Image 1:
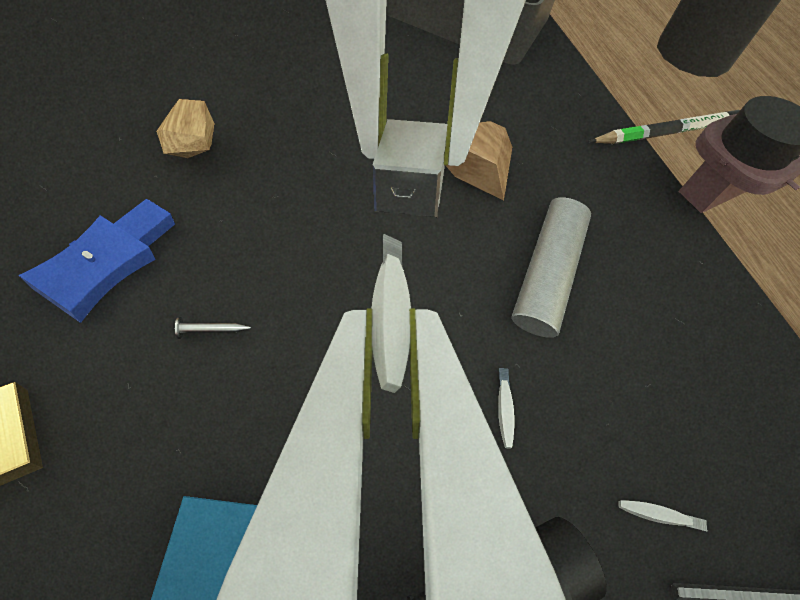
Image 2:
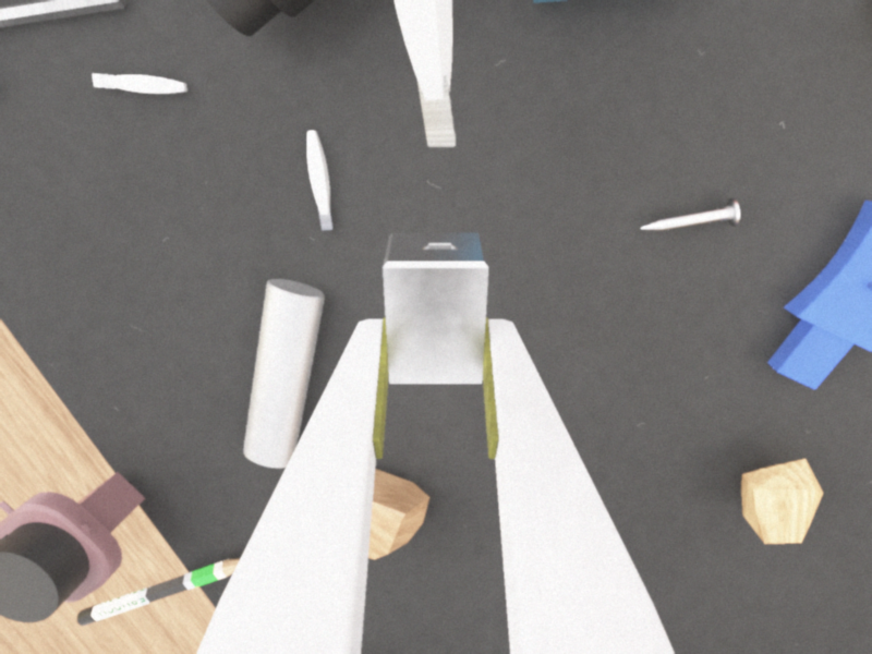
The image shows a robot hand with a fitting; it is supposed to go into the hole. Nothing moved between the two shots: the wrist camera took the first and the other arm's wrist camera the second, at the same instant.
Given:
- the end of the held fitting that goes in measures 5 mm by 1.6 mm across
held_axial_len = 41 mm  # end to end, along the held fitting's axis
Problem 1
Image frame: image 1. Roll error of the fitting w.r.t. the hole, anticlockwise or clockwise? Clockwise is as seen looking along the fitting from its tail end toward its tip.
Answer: Clockwise

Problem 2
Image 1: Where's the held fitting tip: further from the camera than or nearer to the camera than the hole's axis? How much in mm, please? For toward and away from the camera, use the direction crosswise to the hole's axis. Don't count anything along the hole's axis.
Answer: Further, 2.2 mm

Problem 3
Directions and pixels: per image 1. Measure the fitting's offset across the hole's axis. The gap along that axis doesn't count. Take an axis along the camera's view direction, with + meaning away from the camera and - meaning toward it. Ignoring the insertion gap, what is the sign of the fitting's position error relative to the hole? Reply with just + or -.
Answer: +

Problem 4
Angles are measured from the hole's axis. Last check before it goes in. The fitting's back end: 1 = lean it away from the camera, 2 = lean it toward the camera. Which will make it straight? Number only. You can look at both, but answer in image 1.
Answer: 1

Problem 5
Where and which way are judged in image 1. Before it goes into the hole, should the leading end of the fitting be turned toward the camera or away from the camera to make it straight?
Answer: toward

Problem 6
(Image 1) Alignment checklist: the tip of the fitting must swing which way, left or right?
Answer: right

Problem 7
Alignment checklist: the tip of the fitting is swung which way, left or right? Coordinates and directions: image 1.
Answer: left
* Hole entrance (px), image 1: [402, 192]
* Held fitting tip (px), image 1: [390, 239]
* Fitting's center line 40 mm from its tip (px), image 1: [391, 380]
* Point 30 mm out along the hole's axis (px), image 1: [383, 273]
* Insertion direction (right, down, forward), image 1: [0.14, -0.73, 0.67]
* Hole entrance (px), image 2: [440, 246]
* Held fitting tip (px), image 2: [444, 145]
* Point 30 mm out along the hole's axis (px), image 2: [441, 47]
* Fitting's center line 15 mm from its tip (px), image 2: [428, 38]
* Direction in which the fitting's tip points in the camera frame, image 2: [0.15, 0.83, 0.54]
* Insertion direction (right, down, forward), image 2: [0.00, 0.85, 0.52]
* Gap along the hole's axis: 16.3 mm
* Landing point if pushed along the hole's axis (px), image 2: [443, 241]
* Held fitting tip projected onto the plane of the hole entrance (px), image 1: [400, 199]

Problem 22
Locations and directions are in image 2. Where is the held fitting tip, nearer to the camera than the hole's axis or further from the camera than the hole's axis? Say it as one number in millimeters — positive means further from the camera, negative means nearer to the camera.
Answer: +2.1

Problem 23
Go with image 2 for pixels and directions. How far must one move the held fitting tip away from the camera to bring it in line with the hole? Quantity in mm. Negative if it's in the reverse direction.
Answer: -2.1

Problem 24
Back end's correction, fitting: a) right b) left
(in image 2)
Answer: a

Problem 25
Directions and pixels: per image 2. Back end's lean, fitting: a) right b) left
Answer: b
